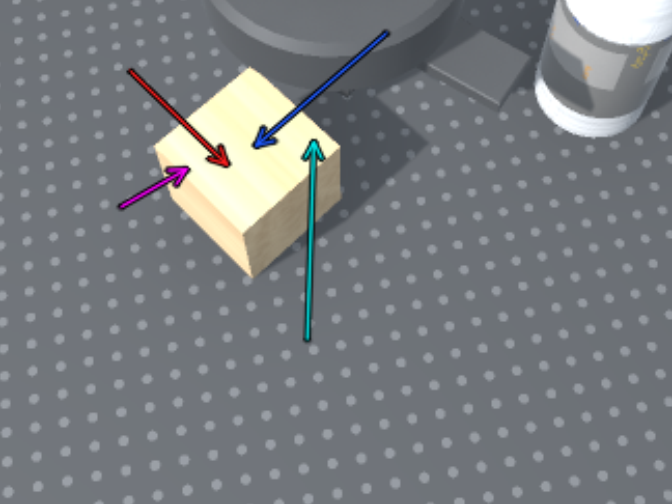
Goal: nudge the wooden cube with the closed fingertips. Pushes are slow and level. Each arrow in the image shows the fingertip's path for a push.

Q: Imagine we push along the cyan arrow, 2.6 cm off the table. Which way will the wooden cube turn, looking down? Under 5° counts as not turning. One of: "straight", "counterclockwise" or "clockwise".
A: counterclockwise
